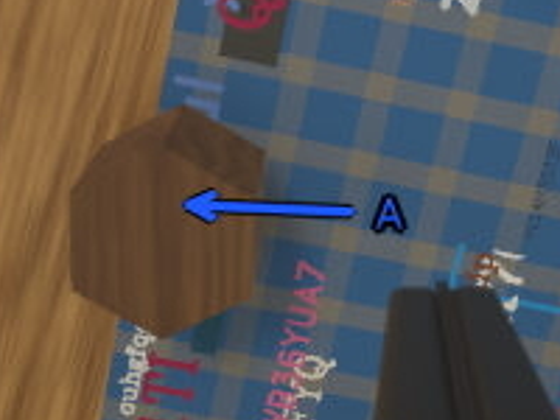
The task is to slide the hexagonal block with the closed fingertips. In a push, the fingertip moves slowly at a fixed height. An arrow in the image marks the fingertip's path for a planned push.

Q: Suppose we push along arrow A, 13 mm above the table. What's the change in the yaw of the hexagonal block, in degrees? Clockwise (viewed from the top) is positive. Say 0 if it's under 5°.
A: 0

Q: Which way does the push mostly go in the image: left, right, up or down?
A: left

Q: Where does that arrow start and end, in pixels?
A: From [350, 211] to [189, 205]
